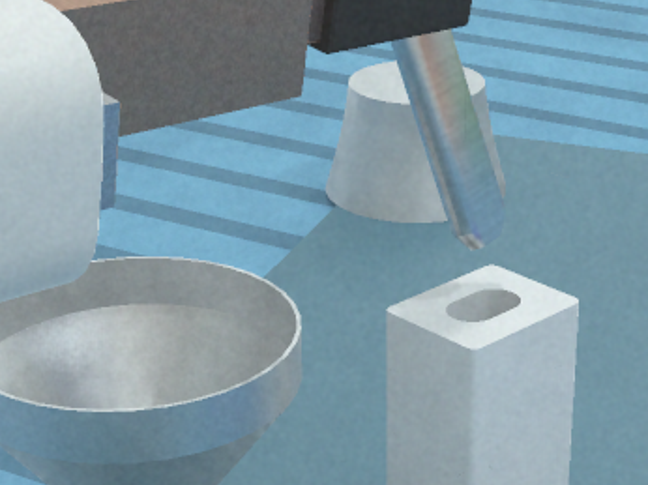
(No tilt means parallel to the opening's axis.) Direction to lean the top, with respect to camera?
Toward the camera.
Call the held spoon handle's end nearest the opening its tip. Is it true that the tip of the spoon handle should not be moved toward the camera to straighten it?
Yes
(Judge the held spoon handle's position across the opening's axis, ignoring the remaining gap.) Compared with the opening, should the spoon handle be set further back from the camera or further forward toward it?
Further forward
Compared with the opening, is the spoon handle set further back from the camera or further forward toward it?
Further back
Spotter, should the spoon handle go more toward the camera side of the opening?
Yes
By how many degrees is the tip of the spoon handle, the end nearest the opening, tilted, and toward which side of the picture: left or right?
18° to the right
